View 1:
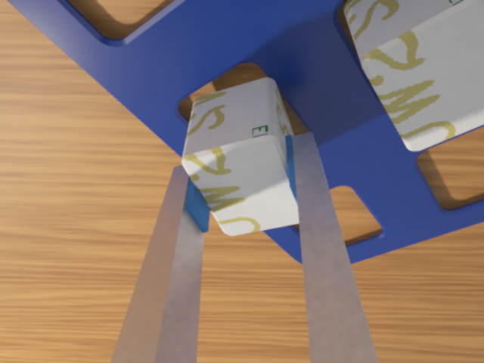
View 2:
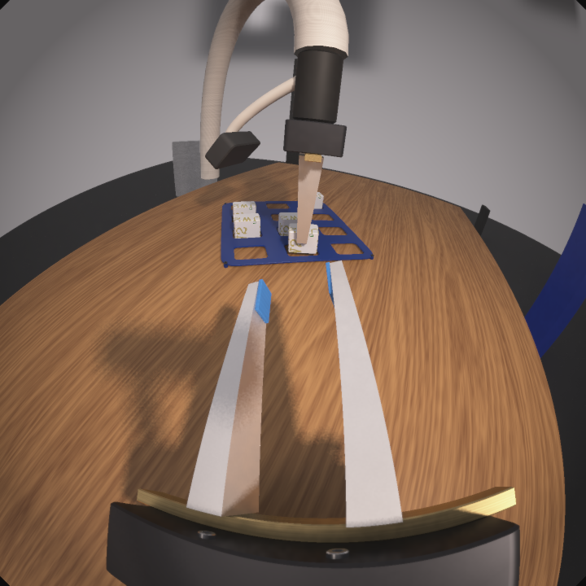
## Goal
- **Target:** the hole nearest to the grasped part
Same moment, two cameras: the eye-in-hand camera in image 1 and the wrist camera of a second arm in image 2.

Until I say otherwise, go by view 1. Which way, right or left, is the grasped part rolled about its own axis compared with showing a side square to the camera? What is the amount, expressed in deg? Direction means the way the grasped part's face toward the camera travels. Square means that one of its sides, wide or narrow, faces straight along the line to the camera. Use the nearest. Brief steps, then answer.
Across its leading end, its midline runs from [215, 139] to [286, 120]
Square to the camera, that would run from [212, 129] to [287, 131]
So it's rolled about 21° left
Answer: Left, 21°

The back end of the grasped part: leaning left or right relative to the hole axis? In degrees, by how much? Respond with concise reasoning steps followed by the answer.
Leading end at [249, 130]
20 mm back along its center line: [248, 173]
If it were straight, that would be at [249, 175]
The difference has a component of 1.5 px left
At about 3.44 px/mm, that's 1.5 / 3.44 = 0.4 mm
Its back end leans asin(0.4 / 20) = 1° that way, so its leading end points right
Answer: Left, 1°

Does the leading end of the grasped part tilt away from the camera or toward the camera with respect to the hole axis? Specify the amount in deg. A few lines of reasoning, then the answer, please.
If it were straight, the grasped part would be seen about 40° from end-on
It's seen about 38° from end-on
Its back end leans 40 - 38 = 2° toward the camera, so its leading end points away from the camera
Answer: Away, 2°

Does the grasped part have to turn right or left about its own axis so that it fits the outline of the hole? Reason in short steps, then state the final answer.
Across its leading end, its midline runs from [215, 139] to [286, 120]
Matched to the hole, that would run from [220, 146] to [282, 113]
So it's rolled about 15° right
Answer: Left
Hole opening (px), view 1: [247, 126]
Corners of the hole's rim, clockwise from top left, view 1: [171, 107], [252, 57], [317, 143], [243, 178]
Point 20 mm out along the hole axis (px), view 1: [246, 170]
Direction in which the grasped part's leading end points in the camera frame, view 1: [0.04, -0.71, 0.70]
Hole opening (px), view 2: [301, 249]
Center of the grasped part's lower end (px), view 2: [302, 248]
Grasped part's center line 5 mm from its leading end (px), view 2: [302, 244]
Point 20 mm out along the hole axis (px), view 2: [303, 234]
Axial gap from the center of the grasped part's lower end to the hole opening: 1.0 mm
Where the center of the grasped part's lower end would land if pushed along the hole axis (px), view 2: [302, 249]
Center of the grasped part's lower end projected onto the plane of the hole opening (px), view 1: [249, 128]
